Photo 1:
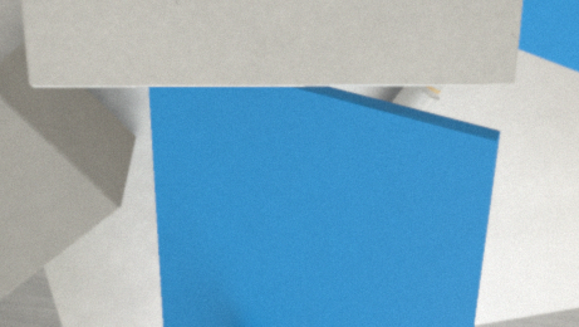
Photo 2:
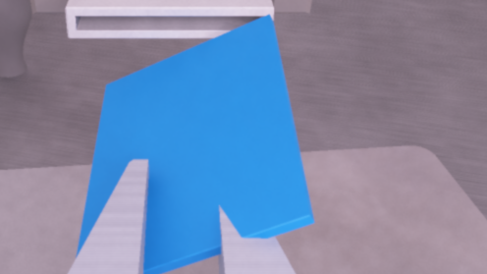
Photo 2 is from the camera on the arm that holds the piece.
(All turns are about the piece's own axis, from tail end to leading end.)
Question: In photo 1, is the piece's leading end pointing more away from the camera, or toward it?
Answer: toward
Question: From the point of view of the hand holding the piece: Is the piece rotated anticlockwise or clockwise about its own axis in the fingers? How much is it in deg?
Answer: anticlockwise, 27 degrees
